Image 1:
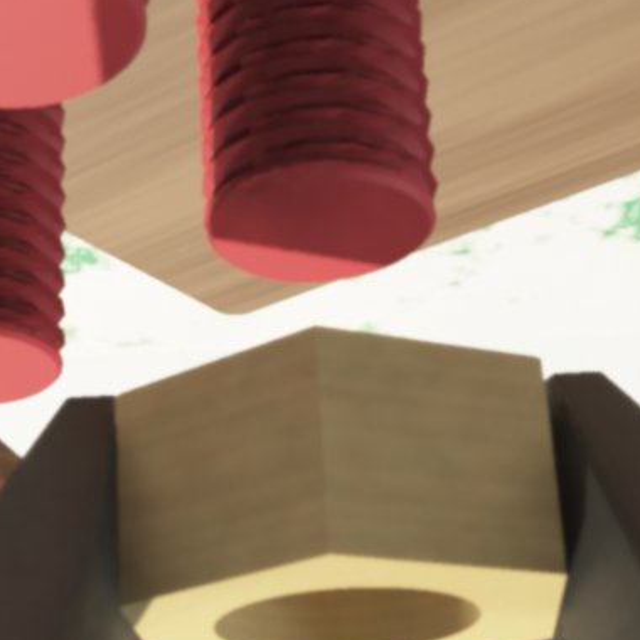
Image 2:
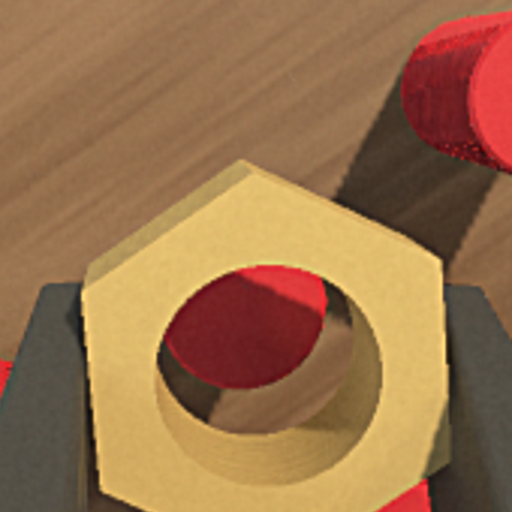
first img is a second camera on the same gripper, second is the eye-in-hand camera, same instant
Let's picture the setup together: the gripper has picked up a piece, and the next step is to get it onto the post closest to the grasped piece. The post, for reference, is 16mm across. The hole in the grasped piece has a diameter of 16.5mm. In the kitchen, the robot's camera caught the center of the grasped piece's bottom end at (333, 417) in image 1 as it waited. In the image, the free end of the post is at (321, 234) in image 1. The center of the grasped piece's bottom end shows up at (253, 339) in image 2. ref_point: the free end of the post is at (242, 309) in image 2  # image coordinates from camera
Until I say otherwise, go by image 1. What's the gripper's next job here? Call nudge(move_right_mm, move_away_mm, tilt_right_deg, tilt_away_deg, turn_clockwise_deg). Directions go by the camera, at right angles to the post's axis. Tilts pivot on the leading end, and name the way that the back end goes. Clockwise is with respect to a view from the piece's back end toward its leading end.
nudge(0.0, -0.1, 0, 0, 0)
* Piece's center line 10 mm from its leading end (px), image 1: (343, 567)
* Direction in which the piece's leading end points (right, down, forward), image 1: [-0.03, -0.94, 0.33]
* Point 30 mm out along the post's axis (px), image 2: (273, 389)
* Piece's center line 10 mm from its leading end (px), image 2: (264, 366)
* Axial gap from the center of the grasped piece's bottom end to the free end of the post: 13 mm
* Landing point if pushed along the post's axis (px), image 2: (242, 309)
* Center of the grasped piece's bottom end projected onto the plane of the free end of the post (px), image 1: (321, 234)
